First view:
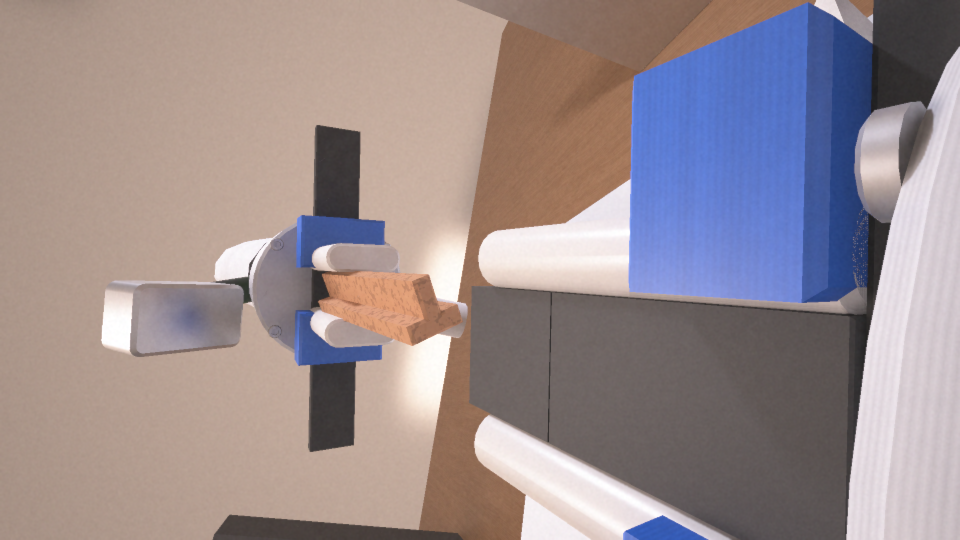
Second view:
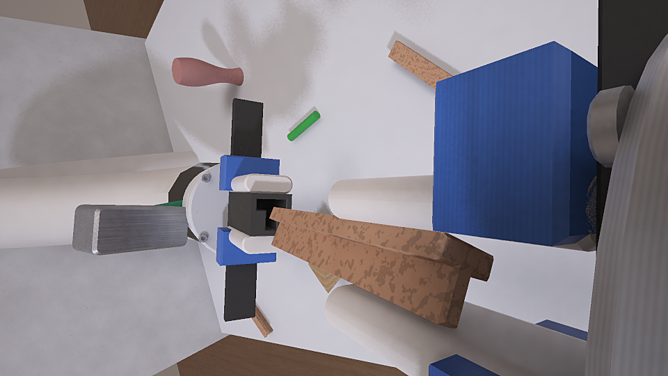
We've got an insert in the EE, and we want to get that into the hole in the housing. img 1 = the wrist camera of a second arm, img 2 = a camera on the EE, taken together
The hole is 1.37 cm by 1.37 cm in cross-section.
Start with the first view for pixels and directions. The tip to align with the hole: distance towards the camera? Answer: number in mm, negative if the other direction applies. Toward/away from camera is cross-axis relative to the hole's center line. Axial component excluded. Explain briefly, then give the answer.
The first view: tip at (431, 306), hole at (517, 340)
The second view: tip at (282, 229), hole at (271, 214)
Let g be the gap along the axis, d the offset away from the first view's camera, and s the offset downward in the first view
s ≈ -3.0 mm
In the first view it looks 19.5 mm out along the axis: 0.61 g - 0.79 d - 0.02 s = 19.5
In the second view it looks 5.0 mm out along the axis: 0.31 g + 0.87 d - 0.38 s = 5.0
Solving: g = 25.7 mm, d = -4.7 mm
So: -4.7
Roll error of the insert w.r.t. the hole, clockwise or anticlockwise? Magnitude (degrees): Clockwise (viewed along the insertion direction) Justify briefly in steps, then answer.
Across its tip, its midline runs from (422, 280) to (439, 331)
Matched to the hole, that would run from (431, 279) to (430, 333)
So it's rolled about 21° clockwise
So: Clockwise, 21°
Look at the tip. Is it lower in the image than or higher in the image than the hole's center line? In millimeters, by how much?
Higher, 3.0 mm
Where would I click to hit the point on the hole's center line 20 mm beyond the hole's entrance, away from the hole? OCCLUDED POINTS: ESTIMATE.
(459, 327)
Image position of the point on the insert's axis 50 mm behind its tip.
(359, 293)
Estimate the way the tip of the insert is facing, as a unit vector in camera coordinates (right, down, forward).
[0.53, 0.01, -0.85]
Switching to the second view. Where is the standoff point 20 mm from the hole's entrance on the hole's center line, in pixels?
(287, 217)
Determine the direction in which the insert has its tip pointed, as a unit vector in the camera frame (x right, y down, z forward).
[-0.48, 0.01, 0.88]
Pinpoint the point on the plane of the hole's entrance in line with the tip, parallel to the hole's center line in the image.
(262, 223)
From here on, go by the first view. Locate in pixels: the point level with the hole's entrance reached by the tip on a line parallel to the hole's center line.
(498, 318)
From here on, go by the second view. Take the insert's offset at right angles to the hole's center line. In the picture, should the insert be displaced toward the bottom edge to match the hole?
No
